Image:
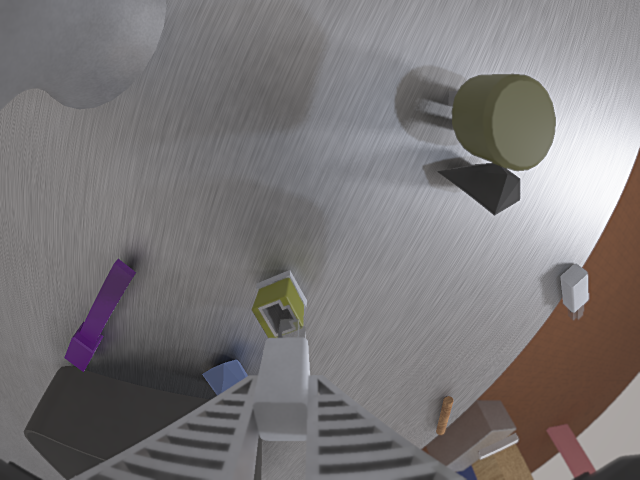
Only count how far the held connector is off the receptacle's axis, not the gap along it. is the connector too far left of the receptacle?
no
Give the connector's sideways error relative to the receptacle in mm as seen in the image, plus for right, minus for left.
+5.8 mm
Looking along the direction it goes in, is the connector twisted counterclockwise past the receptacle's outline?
No.
